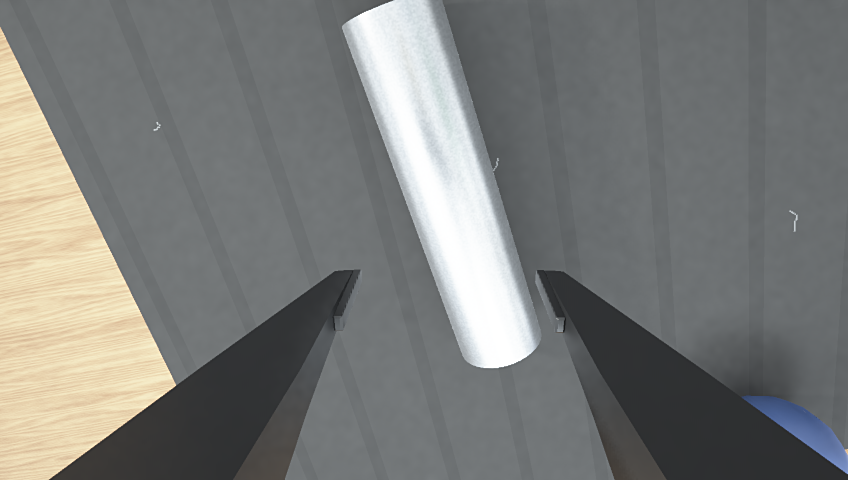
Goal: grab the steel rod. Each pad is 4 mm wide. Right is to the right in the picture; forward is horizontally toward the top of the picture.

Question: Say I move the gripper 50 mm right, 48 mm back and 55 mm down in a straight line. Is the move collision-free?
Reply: Yes.
